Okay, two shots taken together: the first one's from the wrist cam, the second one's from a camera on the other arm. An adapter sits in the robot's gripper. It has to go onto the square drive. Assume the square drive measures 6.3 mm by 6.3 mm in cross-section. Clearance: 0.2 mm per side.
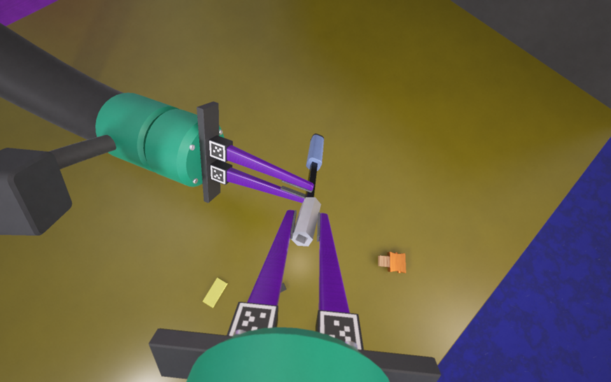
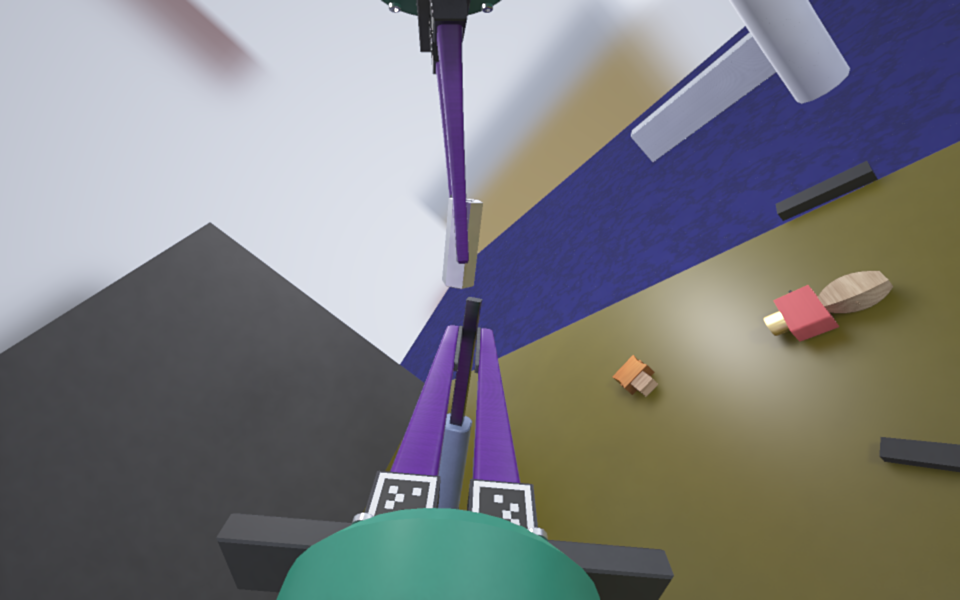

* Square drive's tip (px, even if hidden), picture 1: (308, 206)
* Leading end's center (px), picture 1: (311, 203)
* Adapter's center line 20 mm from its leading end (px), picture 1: (306, 221)
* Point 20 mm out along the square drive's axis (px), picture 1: (305, 224)
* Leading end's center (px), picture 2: (457, 283)
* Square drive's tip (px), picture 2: (474, 299)
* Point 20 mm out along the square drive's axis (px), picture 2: (480, 255)
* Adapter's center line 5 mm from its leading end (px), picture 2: (458, 273)
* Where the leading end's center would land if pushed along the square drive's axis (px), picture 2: (455, 296)
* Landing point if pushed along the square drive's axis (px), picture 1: (312, 198)
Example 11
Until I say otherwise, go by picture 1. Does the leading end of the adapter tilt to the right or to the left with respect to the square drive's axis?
Right
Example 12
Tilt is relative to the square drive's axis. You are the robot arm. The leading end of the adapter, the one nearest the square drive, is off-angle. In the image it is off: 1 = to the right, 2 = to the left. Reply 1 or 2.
1
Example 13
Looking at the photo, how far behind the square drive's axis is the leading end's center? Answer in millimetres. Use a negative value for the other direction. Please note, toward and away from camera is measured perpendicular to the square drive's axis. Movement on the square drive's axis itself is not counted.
-8.3
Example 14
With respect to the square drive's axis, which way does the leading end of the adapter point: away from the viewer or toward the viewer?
Away
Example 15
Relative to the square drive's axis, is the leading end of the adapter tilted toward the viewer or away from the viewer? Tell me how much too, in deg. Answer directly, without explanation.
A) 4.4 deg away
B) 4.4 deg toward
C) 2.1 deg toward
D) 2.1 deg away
D
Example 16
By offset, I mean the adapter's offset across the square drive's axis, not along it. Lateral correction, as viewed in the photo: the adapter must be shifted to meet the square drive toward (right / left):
Left
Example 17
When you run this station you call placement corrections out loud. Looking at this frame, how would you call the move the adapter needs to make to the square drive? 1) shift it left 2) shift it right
1
